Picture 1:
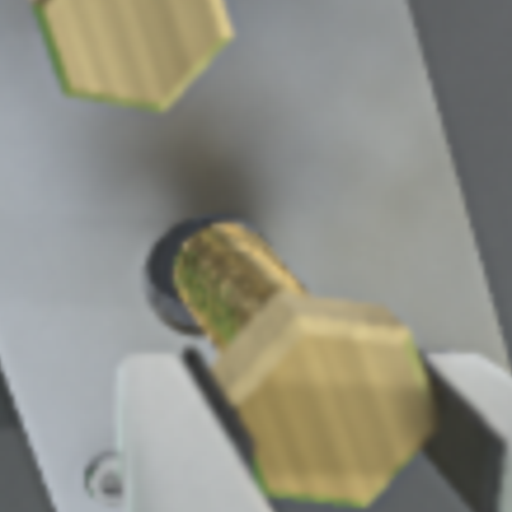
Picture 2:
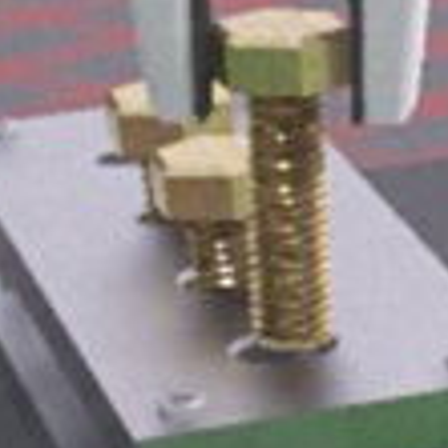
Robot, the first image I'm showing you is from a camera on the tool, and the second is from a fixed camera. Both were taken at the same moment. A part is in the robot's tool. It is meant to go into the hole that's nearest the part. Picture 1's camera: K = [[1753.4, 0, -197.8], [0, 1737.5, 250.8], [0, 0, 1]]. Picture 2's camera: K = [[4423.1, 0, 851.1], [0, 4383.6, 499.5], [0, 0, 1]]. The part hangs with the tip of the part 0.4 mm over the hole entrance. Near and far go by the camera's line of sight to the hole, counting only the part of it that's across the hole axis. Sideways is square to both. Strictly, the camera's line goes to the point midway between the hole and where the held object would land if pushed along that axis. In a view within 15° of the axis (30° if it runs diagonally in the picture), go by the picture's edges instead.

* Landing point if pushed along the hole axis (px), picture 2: (293, 342)
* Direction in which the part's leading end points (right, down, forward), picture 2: [-0.01, 0.94, 0.33]
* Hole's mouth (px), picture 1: (210, 277)
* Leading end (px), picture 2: (292, 338)
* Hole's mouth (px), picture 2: (283, 346)
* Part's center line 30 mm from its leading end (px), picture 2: (282, 39)
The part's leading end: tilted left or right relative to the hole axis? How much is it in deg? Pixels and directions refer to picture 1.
Left, 4.1 degrees
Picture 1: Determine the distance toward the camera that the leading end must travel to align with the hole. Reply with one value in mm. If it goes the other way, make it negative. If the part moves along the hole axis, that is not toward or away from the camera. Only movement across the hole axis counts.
-0.4
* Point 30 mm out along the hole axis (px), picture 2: (251, 49)
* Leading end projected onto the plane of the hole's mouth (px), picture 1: (220, 266)
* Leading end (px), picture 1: (221, 268)
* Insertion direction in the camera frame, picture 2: [0.06, 0.93, 0.36]
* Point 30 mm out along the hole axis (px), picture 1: (282, 432)
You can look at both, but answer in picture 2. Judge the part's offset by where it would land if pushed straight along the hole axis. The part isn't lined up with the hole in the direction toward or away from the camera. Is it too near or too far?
Too far
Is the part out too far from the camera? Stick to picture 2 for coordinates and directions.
Yes
